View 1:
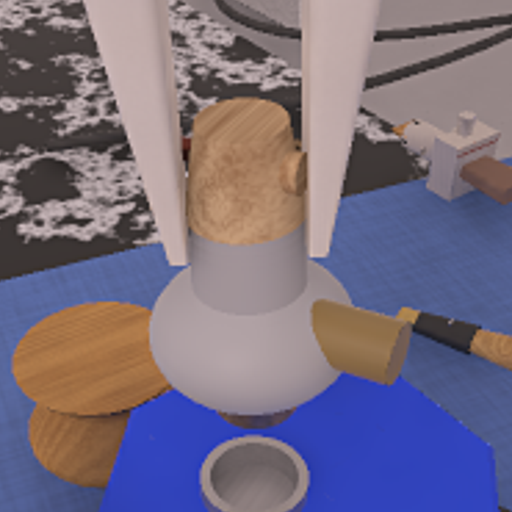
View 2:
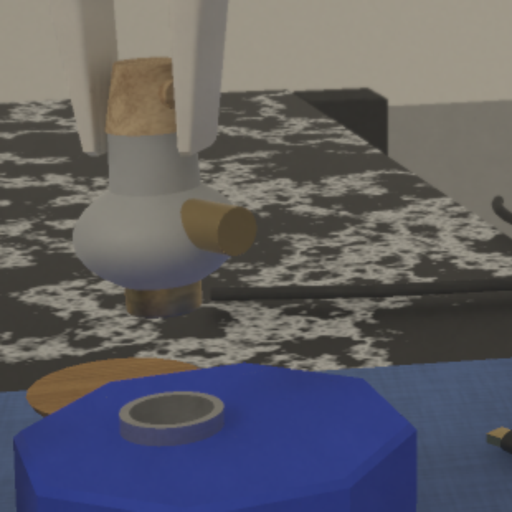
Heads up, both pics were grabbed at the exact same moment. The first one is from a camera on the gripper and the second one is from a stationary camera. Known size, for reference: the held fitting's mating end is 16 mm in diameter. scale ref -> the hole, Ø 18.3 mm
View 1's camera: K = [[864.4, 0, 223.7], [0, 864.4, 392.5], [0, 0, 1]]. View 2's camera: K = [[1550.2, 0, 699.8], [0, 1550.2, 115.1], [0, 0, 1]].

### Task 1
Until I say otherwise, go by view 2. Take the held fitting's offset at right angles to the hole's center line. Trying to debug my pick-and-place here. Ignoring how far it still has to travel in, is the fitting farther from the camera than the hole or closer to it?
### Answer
Closer
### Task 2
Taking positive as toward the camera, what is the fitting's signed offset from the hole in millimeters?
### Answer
+2.2 mm
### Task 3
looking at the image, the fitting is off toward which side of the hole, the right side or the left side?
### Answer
the left side
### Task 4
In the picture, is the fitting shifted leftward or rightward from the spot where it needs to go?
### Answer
It's shifted leftward.
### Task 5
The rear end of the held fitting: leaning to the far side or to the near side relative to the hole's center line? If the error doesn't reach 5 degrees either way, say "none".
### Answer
none
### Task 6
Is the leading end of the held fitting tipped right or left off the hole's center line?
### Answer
Right
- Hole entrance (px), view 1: (254, 475)
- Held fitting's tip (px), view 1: (256, 399)
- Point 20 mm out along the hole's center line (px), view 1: (255, 407)
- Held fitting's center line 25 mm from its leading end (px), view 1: (250, 291)
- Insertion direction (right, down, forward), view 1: [0.01, 0.72, 0.70]
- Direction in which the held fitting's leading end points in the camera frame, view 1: [0.07, 0.72, 0.69]
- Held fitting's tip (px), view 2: (164, 308)
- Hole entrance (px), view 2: (172, 409)
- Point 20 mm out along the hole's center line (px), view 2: (169, 324)
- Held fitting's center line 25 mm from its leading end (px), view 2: (156, 197)
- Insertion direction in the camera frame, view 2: [-0.04, 0.98, 0.18]
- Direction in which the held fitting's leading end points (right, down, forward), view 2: [0.01, 0.98, 0.18]
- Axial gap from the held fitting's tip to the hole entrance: 2.46 cm
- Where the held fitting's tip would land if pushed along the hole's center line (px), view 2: (167, 413)
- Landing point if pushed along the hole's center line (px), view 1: (254, 485)
